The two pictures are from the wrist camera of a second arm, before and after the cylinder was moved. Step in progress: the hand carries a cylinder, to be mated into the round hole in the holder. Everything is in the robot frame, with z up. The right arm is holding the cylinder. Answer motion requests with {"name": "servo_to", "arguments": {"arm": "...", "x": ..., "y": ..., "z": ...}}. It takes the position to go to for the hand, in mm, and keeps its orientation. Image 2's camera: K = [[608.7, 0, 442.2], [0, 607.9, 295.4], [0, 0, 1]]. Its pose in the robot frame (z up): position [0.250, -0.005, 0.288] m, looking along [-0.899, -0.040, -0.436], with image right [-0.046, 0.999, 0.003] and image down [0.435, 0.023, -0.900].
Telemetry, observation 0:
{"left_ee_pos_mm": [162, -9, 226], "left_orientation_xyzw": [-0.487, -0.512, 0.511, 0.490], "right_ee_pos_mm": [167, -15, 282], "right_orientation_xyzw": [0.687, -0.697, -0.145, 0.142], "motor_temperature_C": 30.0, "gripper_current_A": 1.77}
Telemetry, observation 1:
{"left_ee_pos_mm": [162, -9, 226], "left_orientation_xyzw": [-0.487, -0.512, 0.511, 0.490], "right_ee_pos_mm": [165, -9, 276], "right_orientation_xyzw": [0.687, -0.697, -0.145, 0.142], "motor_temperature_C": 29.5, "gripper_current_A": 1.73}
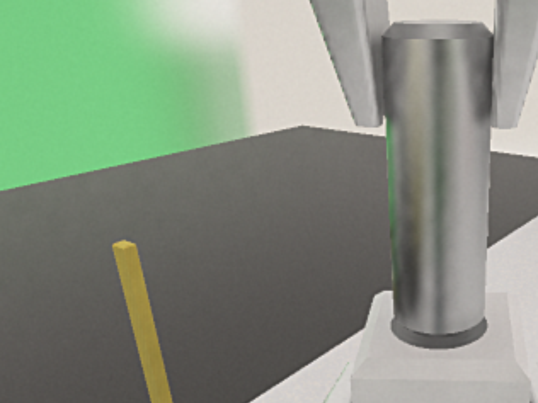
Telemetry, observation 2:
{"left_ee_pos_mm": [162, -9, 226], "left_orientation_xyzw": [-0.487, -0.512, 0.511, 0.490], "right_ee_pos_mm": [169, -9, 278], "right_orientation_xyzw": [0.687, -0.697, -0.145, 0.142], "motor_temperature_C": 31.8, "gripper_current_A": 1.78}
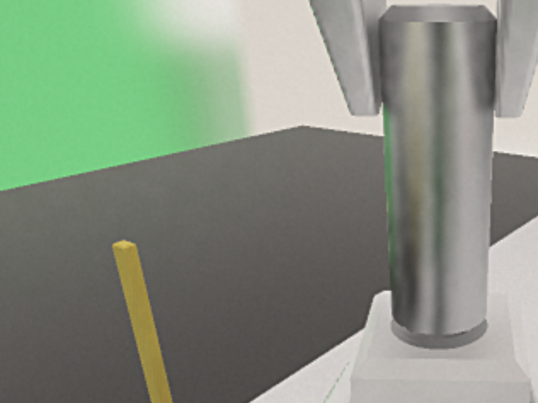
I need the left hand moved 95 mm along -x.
{"name": "servo_to", "arguments": {"arm": "left", "x": 67, "y": -9, "z": 226}}
